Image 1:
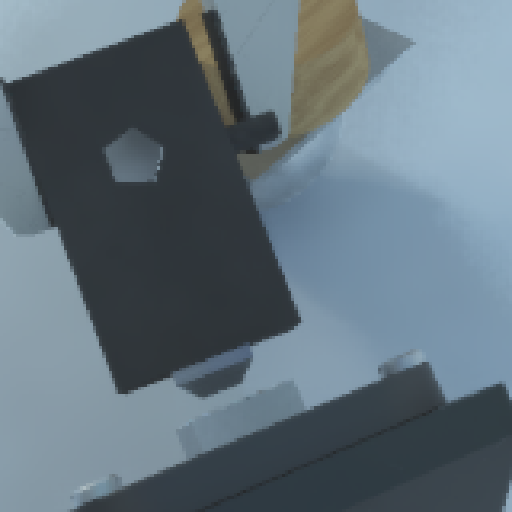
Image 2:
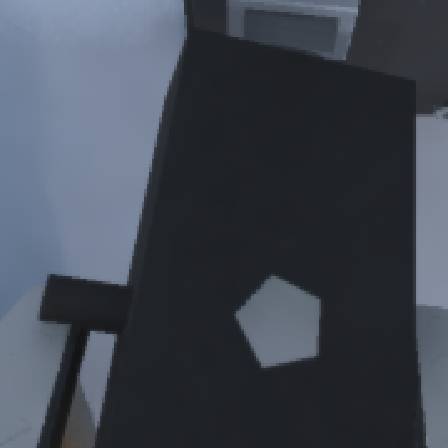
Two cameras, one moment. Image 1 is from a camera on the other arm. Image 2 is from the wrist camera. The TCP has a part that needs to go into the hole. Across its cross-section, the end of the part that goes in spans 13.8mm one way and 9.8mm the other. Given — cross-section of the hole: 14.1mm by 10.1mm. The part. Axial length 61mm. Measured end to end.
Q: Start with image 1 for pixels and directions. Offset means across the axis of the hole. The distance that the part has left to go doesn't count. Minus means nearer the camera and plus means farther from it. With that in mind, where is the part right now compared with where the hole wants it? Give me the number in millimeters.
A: +2.3 mm
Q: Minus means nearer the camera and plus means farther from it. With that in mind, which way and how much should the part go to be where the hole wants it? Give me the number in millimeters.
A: -2.3 mm
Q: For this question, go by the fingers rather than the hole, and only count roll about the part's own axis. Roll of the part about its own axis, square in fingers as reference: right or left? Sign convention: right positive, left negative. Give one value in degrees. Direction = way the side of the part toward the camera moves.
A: -13
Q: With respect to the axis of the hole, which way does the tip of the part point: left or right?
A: left
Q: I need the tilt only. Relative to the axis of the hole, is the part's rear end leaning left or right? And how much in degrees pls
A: right, 2°
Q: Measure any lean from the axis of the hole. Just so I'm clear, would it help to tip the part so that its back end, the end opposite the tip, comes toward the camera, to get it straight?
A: No
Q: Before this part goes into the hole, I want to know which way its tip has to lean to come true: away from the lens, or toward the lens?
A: Toward the lens
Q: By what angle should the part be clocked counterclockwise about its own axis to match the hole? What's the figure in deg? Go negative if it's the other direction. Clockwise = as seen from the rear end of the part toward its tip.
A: 13
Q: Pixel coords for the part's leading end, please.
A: [222, 391]
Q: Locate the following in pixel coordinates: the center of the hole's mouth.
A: [232, 404]
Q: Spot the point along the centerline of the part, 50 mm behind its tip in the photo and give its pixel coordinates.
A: [120, 124]
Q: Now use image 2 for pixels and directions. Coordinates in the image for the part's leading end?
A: [289, 56]
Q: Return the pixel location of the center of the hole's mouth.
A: [290, 31]
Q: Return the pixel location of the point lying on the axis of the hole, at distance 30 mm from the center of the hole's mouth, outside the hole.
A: [272, 226]
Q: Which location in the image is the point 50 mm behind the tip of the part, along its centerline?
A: [250, 418]
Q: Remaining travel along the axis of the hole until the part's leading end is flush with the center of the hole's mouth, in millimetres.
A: 2.8 mm
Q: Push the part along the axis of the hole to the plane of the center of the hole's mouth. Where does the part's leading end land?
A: [290, 40]
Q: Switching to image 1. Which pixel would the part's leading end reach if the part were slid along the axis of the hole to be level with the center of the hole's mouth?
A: [228, 406]
